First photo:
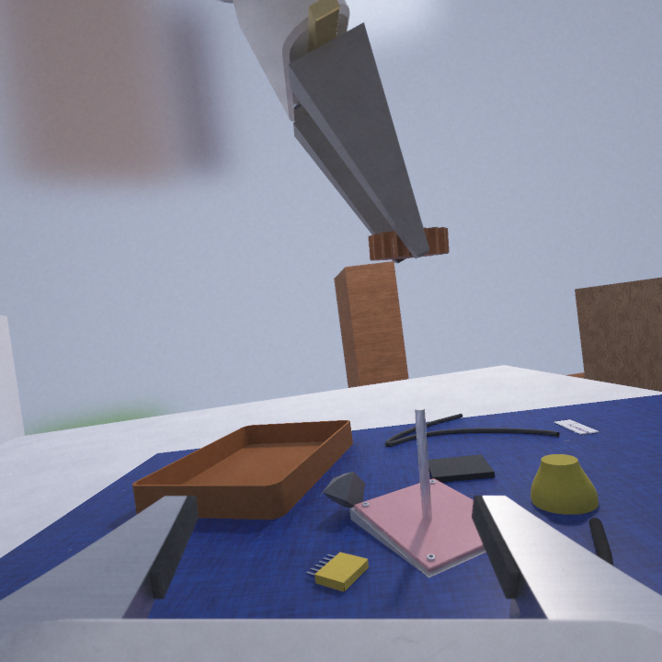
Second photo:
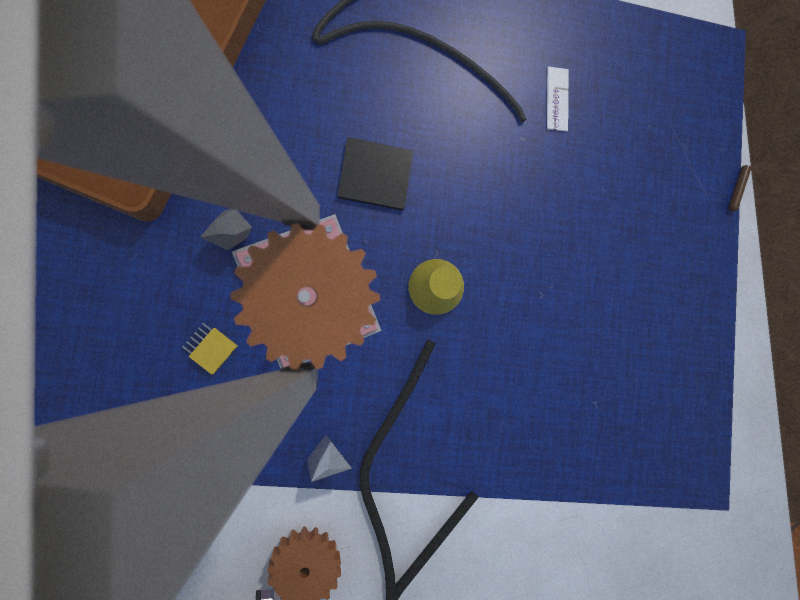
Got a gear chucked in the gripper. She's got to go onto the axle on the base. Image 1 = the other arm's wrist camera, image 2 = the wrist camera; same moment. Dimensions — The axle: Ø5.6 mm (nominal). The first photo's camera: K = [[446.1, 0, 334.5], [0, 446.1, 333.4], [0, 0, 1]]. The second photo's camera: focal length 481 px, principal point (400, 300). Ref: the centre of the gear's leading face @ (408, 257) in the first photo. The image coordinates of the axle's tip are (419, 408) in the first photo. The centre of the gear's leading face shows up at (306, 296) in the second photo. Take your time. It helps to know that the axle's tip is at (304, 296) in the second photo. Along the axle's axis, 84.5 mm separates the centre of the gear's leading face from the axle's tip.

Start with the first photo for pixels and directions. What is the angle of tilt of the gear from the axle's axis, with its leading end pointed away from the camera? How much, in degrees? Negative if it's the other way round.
1

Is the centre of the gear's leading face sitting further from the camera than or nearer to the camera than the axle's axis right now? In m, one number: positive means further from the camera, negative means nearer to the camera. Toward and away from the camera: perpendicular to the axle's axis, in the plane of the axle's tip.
0.0000

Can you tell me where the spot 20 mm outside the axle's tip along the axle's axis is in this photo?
(417, 373)

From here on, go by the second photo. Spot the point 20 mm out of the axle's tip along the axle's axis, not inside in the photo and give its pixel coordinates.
(304, 296)

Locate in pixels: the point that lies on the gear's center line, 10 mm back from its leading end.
(307, 296)

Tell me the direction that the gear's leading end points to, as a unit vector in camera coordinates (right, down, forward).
[-0.20, -0.02, 0.98]

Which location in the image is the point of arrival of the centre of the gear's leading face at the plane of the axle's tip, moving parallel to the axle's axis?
(304, 296)

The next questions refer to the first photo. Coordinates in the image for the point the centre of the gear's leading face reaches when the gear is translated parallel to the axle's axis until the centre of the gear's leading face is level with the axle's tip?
(419, 408)
